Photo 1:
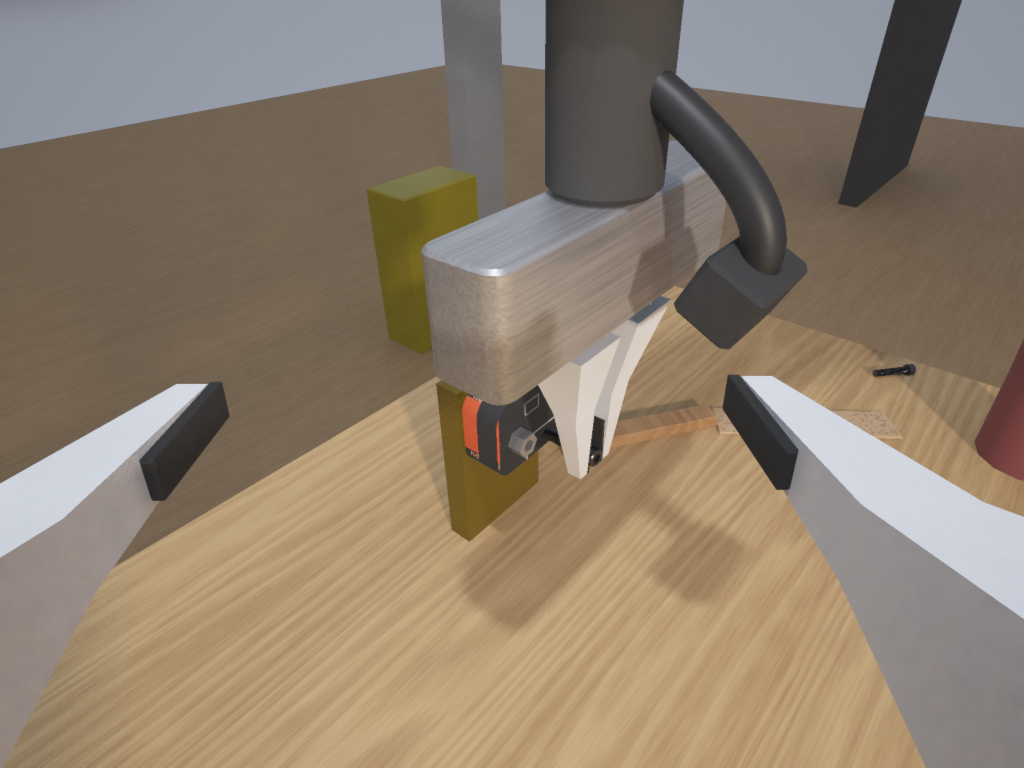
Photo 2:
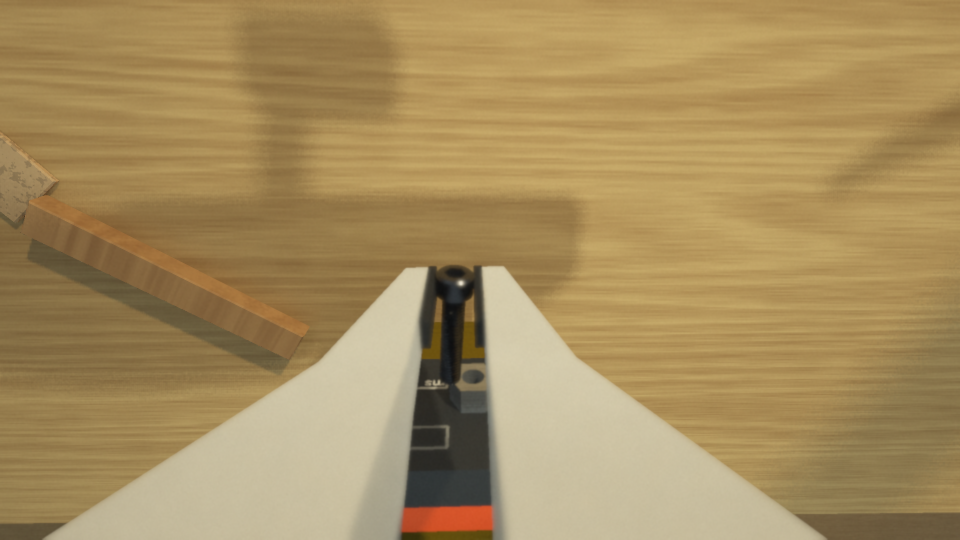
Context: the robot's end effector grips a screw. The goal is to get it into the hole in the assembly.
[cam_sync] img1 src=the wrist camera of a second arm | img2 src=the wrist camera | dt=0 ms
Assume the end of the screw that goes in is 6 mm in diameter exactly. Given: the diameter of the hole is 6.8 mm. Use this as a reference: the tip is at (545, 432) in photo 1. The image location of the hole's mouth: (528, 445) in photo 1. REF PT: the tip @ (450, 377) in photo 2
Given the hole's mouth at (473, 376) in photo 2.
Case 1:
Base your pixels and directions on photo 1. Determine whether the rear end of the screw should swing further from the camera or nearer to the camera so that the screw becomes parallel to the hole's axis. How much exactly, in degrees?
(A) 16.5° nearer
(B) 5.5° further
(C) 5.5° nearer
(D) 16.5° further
B

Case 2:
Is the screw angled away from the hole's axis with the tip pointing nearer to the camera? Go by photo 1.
no

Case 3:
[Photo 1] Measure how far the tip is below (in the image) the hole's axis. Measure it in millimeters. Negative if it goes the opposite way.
-10.1
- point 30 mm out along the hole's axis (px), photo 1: (575, 470)
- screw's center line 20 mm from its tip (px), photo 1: (575, 447)
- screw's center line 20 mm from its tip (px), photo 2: (453, 318)
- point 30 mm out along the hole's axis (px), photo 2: (471, 287)
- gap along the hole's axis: 6.2 mm
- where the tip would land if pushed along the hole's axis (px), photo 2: (450, 395)
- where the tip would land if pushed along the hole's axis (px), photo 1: (536, 427)

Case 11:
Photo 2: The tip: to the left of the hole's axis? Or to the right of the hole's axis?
left

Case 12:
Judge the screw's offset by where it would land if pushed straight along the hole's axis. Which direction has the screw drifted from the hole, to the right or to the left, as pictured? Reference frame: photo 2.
It has drifted to the left.

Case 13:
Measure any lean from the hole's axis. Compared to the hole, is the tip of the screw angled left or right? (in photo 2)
Left.

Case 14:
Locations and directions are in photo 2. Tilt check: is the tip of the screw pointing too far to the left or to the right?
left
